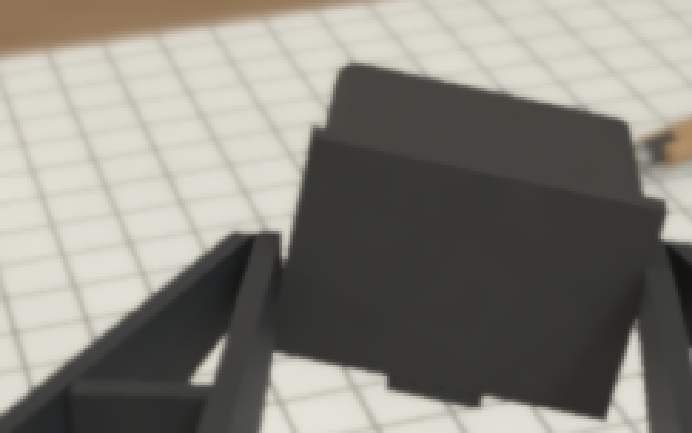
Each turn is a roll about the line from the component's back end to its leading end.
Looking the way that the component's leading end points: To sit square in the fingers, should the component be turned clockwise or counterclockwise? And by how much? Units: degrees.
11.3 deg counterclockwise
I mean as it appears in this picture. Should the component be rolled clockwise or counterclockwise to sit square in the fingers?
Counterclockwise
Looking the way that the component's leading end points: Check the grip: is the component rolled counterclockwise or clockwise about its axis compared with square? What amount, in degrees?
11.3 deg clockwise
